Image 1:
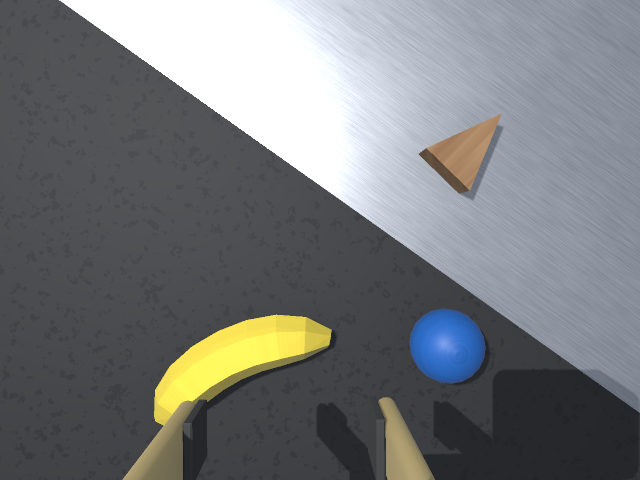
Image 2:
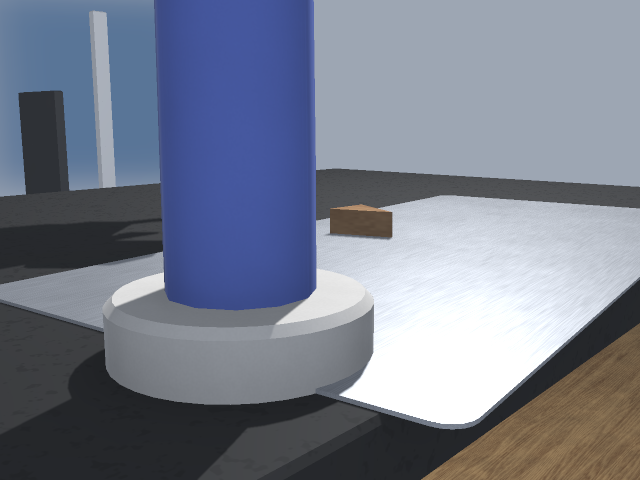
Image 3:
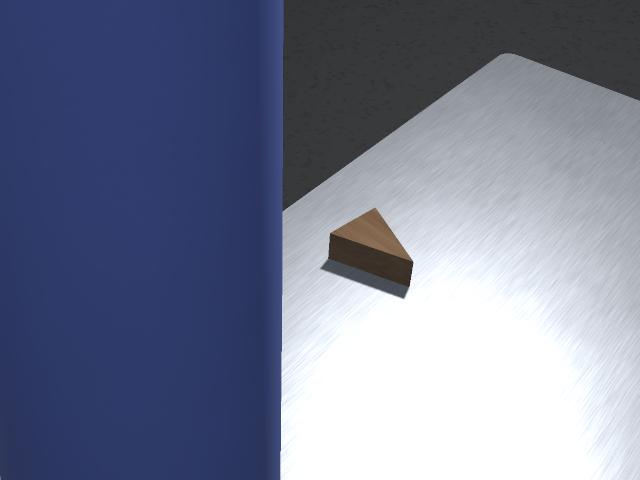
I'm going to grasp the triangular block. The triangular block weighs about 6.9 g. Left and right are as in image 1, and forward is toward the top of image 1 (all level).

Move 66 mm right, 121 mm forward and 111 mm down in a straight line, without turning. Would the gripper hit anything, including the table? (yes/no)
yes
